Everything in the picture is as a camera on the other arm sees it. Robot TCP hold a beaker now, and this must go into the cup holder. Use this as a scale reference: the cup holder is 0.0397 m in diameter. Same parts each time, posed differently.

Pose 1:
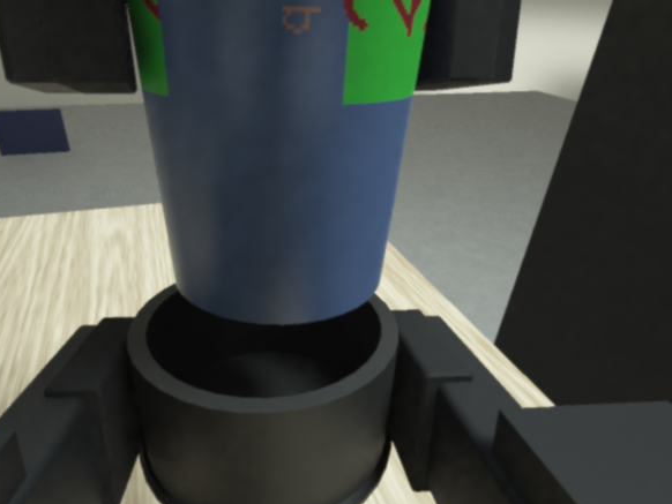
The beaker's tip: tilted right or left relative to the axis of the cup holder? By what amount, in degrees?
0°

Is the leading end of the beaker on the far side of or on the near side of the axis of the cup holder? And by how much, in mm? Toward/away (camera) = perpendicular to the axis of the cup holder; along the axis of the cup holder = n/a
0 mm

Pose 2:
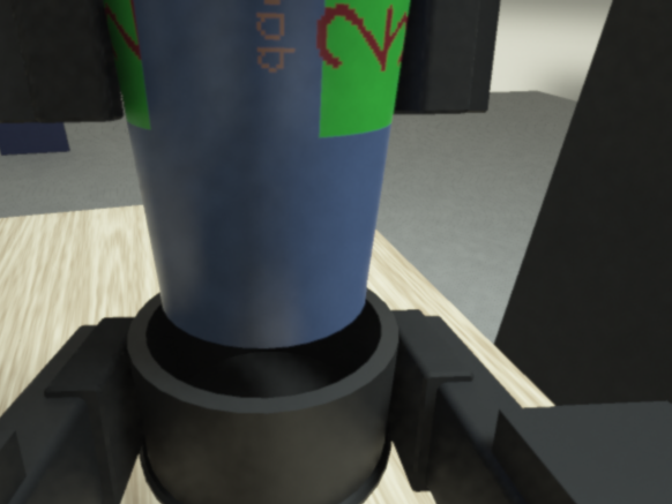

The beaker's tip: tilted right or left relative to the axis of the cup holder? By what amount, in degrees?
0°

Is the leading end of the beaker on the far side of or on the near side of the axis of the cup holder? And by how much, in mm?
0 mm

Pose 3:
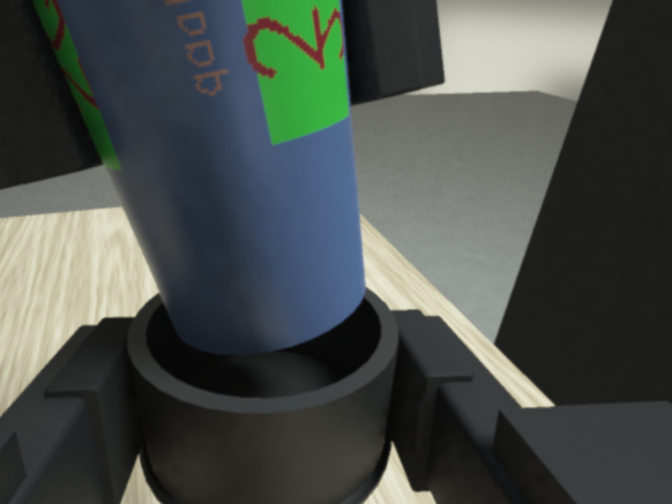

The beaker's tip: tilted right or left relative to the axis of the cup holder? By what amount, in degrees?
right, 12°

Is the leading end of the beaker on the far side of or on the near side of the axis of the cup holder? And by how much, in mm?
far side, 2 mm

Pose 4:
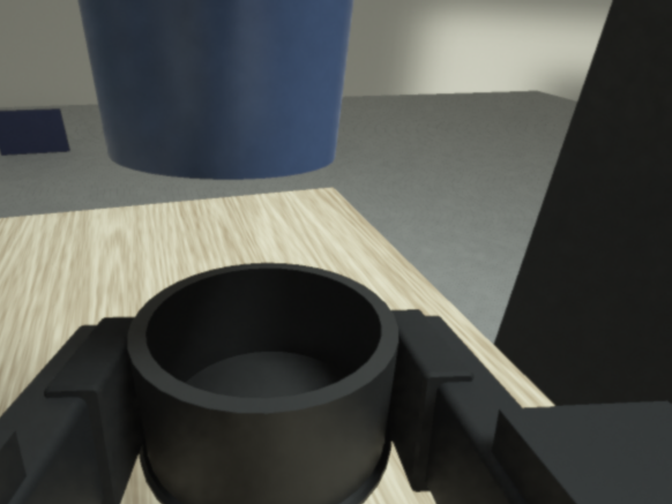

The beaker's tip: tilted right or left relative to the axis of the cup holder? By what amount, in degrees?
left, 1°

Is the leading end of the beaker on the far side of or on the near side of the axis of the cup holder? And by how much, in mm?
far side, 4 mm

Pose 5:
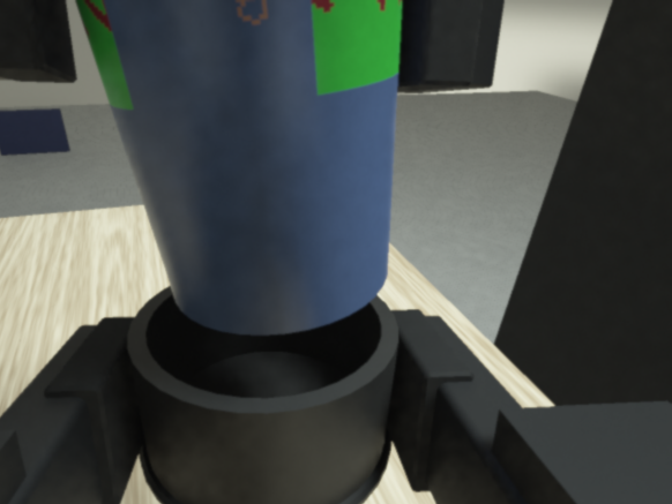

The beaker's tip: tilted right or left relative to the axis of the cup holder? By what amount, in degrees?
right, 7°

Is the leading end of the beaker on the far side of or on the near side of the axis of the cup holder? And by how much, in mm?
near side, 3 mm

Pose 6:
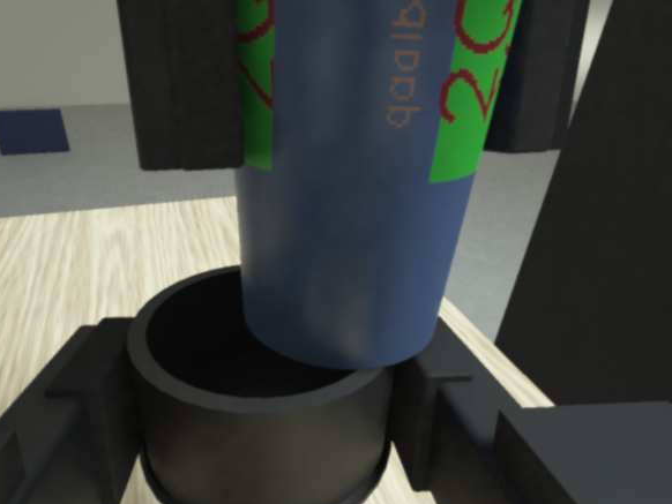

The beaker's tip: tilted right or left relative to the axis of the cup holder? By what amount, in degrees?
left, 1°

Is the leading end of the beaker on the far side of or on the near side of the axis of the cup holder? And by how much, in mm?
far side, 3 mm

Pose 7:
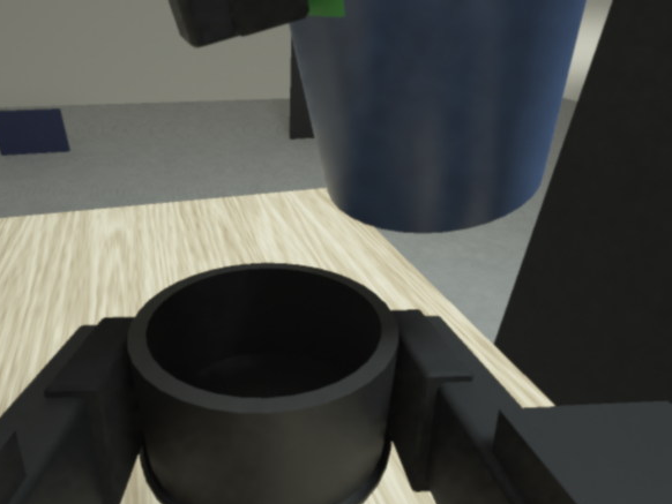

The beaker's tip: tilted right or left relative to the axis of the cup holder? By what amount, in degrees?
right, 10°

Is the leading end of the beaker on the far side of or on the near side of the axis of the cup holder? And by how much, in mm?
far side, 9 mm

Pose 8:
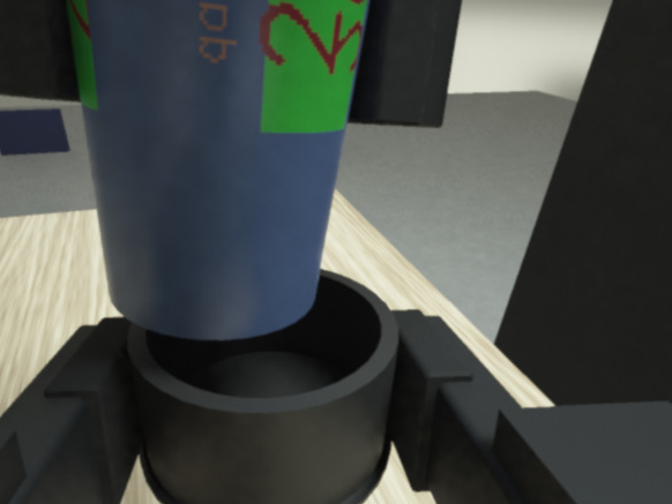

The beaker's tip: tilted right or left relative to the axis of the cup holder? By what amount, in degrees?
left, 5°

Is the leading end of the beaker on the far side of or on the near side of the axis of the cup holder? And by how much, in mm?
far side, 2 mm
